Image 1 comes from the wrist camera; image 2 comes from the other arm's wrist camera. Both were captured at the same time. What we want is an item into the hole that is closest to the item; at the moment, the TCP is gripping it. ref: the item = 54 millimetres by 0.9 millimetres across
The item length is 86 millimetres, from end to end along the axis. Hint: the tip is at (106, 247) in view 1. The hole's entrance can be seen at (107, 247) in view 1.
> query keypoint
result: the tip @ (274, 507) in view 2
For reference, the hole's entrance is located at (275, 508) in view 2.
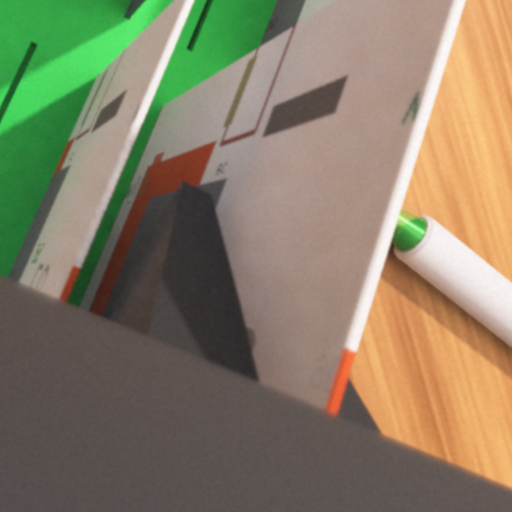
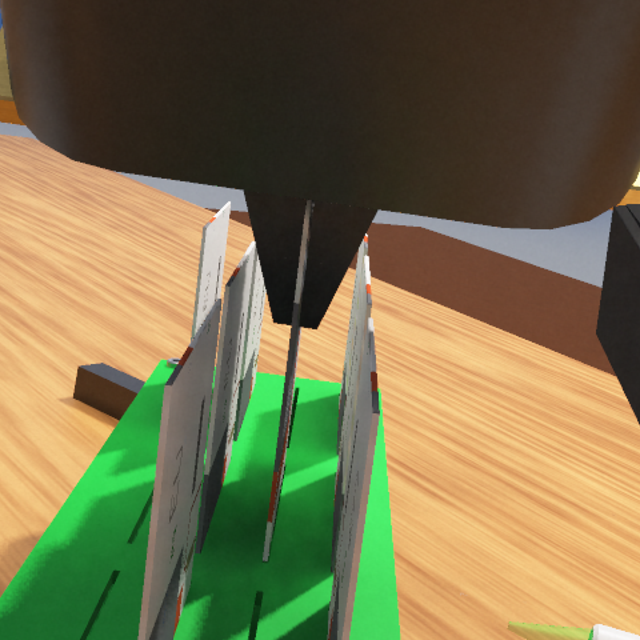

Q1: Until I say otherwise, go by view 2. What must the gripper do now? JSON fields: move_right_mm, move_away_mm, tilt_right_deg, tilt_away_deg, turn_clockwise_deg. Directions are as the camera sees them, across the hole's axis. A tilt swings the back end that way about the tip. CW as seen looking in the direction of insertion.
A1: {"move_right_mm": 0.1, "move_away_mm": 0.0, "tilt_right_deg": 0, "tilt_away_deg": 0, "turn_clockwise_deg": 0}
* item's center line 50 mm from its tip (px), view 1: (207, 243)
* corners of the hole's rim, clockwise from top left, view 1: (160, 110), (166, 113), (48, 400), (41, 397)
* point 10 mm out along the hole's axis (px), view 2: (280, 463)
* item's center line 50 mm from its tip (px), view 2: (303, 275)
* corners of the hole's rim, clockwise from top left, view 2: (280, 465), (285, 466), (269, 561), (262, 560)
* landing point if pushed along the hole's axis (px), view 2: (274, 508)
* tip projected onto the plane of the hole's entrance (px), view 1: (106, 247)
